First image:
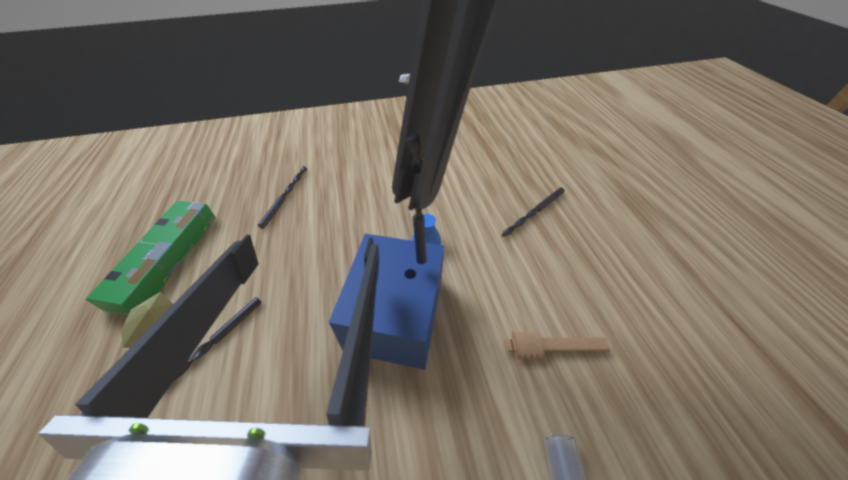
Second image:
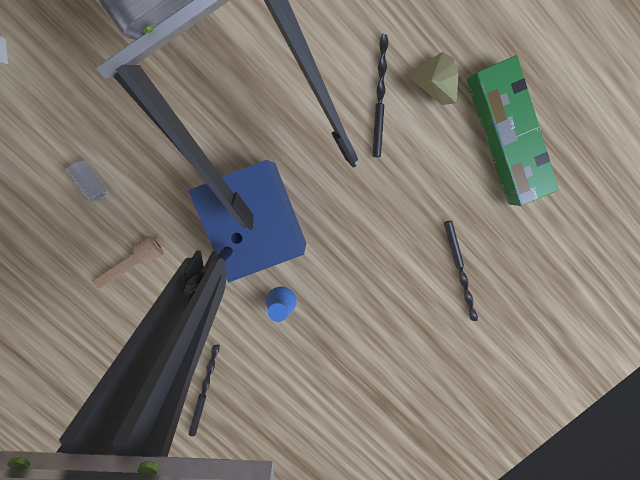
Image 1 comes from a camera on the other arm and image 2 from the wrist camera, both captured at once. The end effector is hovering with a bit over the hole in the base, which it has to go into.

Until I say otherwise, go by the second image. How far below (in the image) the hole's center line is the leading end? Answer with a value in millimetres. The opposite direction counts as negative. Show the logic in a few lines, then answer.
Leading end at (227, 251), hole at (236, 238)
Gap along the axis ≈ 8.6 mm
Pushed straight in, it lands at (231, 248)
Its miss has a component of 10.3 px toward the bottom of the picture
Scale that way ≈ 1.43 px/mm
Offset = 10.3 / 1.43 = 7.2 mm
So: 7.2

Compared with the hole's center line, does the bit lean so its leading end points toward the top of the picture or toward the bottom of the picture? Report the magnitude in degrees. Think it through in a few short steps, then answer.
Leading end at (227, 251)
50 mm back along its center line: (209, 269)
If it were straight, that would be at (204, 269)
The difference has a component of 0.4 px toward the bottom of the picture
At about 1.83 px/mm, that's 0.4 / 1.83 = 0.2 mm
Its back end leans asin(0.2 / 50) = 0° that way
So: 0°

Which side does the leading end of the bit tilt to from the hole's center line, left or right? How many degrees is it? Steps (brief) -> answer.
Leading end at (227, 251)
50 mm back along its center line: (209, 269)
If it were straight, that would be at (204, 269)
The difference has a component of 4.7 px right
At about 1.88 px/mm, that's 4.7 / 1.88 = 2.5 mm
Its back end leans asin(2.5 / 50) = 3° that way, so its leading end points left
So: 3° left
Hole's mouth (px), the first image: (410, 273)
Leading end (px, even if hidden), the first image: (421, 260)
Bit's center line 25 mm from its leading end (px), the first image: (419, 234)
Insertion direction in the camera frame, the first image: [0.02, 0.66, 0.75]
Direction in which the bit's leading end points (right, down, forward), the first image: [0.06, 0.68, 0.73]
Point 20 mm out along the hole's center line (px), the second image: (229, 243)
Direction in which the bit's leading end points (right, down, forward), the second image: [-0.06, -0.17, 0.98]
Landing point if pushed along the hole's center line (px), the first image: (421, 268)
